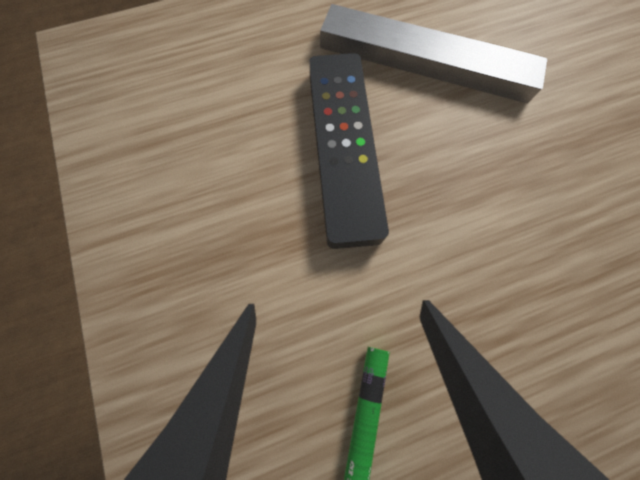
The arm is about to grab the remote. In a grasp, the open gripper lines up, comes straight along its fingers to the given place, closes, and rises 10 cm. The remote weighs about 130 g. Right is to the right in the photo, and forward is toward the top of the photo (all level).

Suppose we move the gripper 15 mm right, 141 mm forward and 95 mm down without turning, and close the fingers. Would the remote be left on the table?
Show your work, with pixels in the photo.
Open fingertips: (303, 148) and (387, 148)
Their height above the table: 9 mm
Way in: clear.
The fingers overlap it by 19 mm from their tips.
Width at the pads: 48 mm
Once gripped, the pads press on it about 5° from head-on.
Weight: about 130 g
Center of mass: (344, 145)
The pads can hold that.
Answer: No.

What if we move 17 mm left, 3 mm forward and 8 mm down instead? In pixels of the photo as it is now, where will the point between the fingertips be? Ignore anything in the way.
(299, 305)

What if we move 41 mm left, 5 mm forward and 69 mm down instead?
(269, 307)

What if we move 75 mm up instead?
(365, 288)

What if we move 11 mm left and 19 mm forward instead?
(314, 267)

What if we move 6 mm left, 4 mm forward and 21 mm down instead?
(323, 303)

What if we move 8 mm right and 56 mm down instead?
(345, 315)

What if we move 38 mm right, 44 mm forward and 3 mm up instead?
(419, 214)
